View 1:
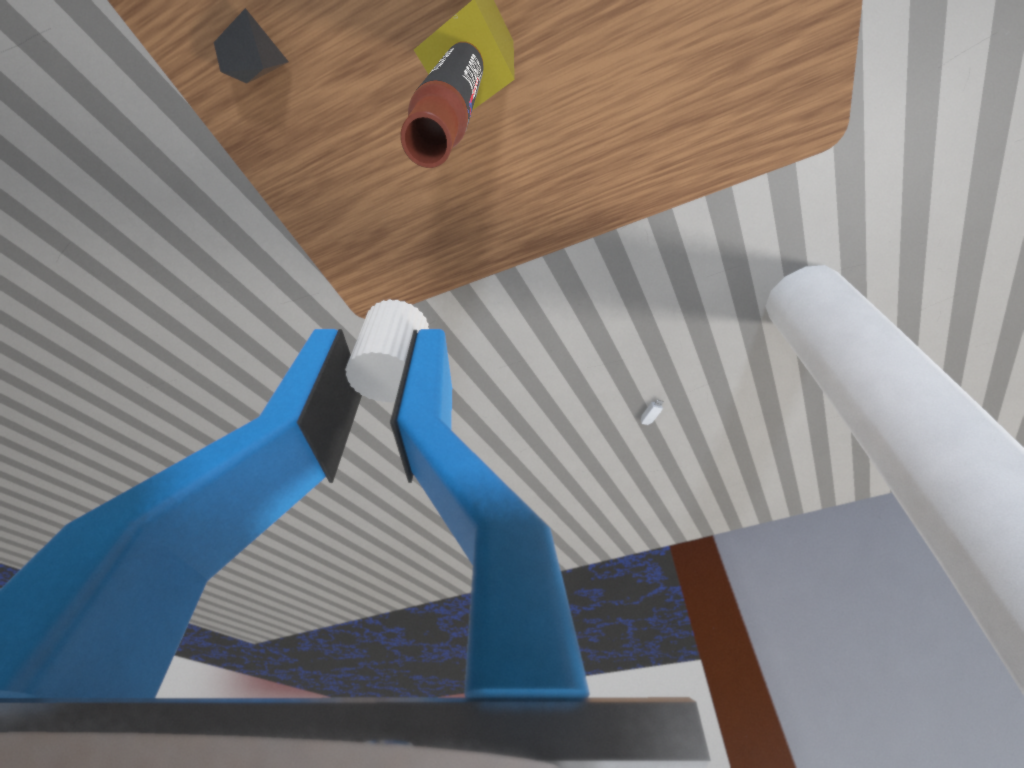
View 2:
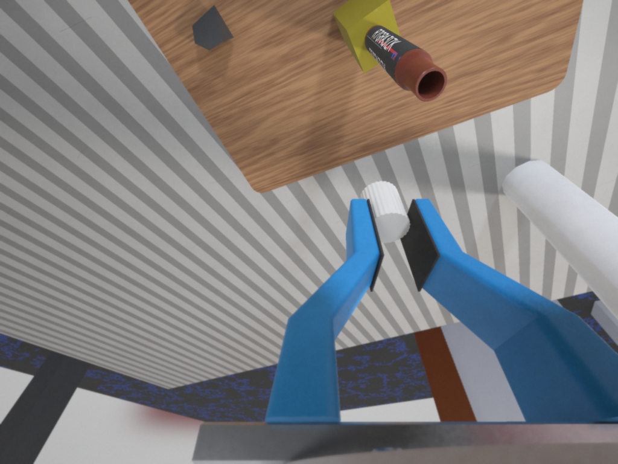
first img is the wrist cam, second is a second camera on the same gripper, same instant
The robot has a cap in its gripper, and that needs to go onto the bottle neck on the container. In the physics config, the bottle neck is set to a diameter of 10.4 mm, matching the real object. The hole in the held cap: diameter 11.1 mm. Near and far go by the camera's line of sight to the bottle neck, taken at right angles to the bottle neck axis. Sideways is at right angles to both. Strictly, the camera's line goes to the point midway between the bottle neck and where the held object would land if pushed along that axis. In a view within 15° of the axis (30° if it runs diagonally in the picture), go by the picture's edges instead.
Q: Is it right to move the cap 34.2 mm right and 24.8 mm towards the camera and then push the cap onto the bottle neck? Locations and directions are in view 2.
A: Yes. It's already straight, so go ahead.

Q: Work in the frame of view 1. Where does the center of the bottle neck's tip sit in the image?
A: (426, 141)

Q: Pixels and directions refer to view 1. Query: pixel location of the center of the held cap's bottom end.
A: (397, 325)

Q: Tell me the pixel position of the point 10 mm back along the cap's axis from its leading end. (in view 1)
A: (390, 351)

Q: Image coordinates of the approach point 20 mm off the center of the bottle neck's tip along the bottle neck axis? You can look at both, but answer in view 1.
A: (409, 174)

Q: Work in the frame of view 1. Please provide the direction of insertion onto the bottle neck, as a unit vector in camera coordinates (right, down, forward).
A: [0.00, -0.69, 0.73]

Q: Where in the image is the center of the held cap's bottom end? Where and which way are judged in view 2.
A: (378, 196)

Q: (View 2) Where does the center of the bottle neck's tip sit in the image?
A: (431, 85)

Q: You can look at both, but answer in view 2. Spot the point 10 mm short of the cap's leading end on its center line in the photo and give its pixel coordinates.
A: (383, 212)

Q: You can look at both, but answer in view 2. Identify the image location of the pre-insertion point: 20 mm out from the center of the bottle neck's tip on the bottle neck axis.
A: (455, 105)

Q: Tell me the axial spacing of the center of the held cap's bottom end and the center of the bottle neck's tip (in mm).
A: 7.2

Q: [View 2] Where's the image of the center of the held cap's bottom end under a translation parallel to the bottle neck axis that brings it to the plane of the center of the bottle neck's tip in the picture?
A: (375, 187)

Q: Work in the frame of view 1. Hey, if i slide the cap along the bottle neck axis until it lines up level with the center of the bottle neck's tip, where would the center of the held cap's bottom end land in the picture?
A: (403, 309)
